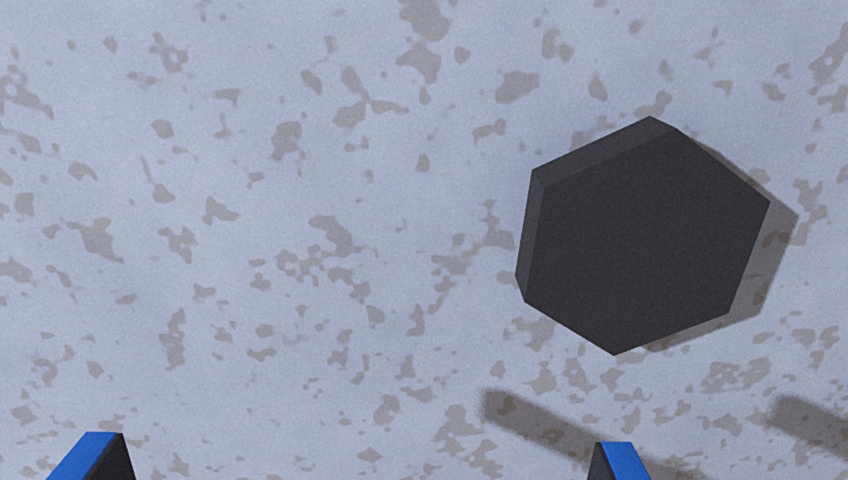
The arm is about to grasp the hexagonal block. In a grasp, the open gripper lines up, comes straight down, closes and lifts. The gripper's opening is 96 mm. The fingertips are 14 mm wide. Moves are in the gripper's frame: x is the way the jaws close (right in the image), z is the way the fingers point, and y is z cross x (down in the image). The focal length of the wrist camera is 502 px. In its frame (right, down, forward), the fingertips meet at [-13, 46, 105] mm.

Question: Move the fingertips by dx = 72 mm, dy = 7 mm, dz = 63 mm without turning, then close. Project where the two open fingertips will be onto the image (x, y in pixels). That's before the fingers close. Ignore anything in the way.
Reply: [454, 319] and [741, 326]

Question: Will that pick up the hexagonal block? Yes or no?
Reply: No
